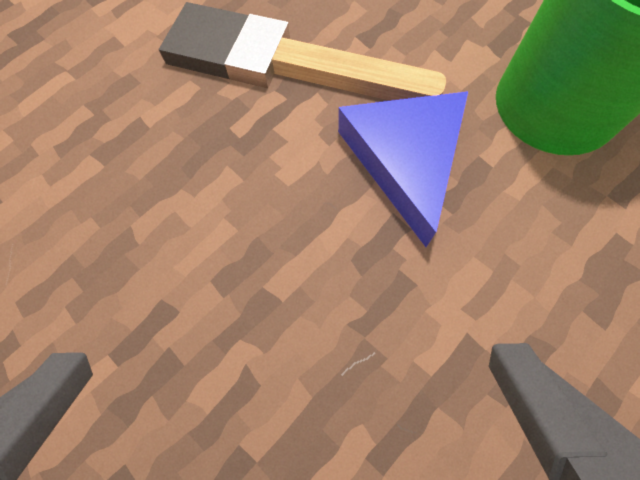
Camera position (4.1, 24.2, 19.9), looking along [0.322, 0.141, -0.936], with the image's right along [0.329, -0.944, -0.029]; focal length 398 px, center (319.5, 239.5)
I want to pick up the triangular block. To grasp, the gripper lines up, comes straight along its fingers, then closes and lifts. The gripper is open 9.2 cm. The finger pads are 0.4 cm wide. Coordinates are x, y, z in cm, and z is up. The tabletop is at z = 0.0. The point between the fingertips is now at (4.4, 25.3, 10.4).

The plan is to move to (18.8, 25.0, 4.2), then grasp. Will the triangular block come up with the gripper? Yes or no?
No

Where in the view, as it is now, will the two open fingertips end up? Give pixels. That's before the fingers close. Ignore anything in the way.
(318, 83) and (507, 77)

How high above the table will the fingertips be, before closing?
4.2 cm

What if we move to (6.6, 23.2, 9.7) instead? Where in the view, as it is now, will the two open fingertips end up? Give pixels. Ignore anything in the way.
(222, 310) and (580, 302)

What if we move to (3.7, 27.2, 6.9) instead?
(91, 372) and (384, 366)

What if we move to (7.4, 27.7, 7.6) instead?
(125, 255) and (403, 248)
